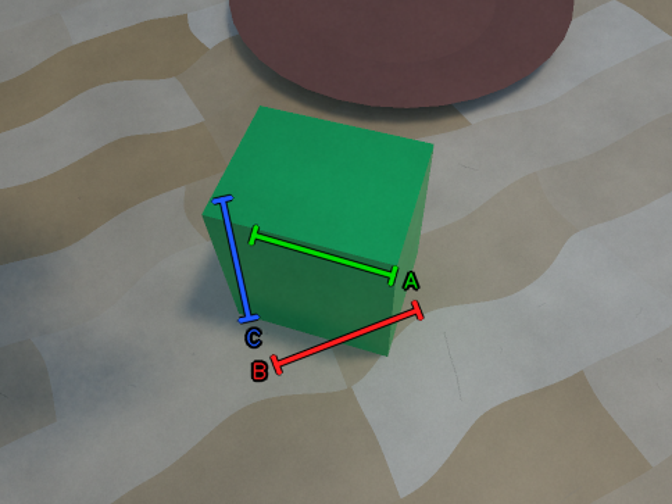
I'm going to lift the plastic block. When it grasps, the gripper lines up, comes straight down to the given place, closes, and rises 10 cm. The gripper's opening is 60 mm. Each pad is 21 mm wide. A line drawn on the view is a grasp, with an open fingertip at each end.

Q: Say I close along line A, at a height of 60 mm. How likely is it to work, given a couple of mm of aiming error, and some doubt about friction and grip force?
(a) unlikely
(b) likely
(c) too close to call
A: a
